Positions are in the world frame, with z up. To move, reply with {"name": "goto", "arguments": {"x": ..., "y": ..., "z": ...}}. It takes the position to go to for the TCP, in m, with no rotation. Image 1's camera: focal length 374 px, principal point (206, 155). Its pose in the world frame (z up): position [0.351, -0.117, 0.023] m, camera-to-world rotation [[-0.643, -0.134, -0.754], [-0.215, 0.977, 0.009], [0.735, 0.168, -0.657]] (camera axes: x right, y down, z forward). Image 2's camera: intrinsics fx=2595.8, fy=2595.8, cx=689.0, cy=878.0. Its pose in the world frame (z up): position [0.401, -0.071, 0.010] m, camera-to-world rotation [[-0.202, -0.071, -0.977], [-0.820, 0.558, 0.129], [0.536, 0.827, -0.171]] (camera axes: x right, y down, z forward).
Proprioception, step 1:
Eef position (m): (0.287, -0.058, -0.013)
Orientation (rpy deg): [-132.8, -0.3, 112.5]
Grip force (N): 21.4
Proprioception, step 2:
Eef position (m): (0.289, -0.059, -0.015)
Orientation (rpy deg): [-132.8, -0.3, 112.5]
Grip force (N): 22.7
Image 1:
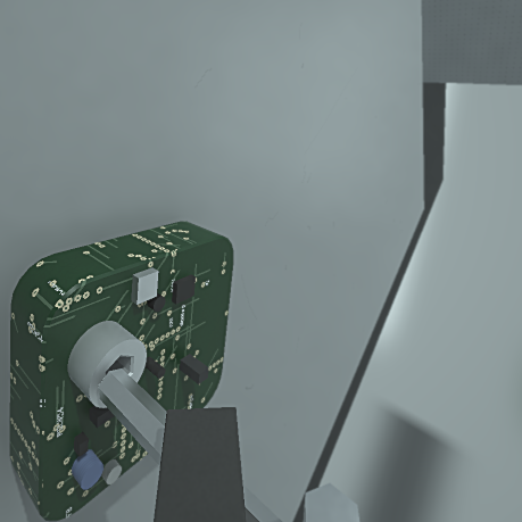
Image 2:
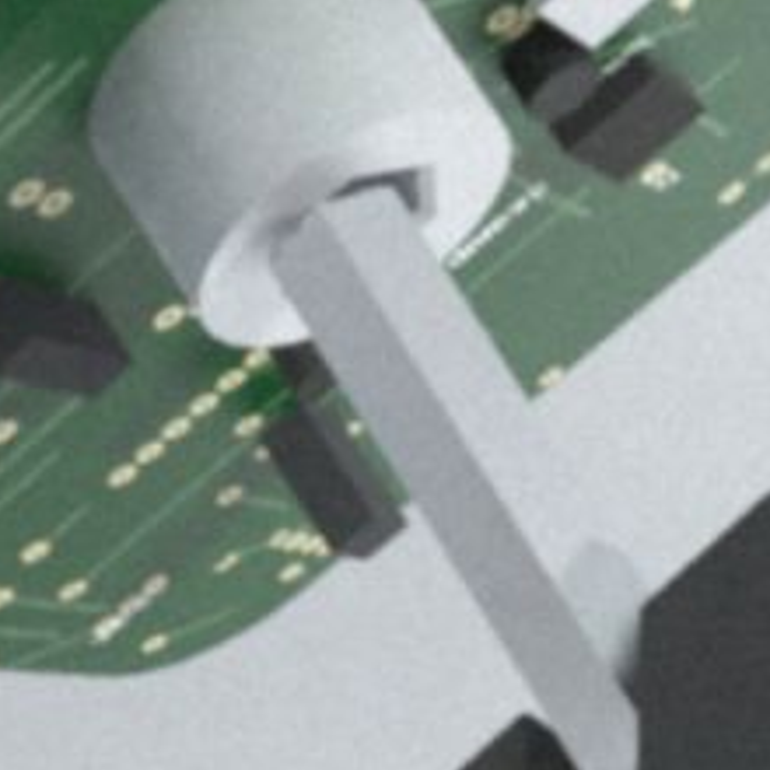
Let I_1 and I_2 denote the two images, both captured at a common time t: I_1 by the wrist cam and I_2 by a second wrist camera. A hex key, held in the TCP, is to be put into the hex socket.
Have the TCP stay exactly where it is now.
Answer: {"name": "goto", "arguments": {"x": 0.289, "y": -0.059, "z": -0.015}}
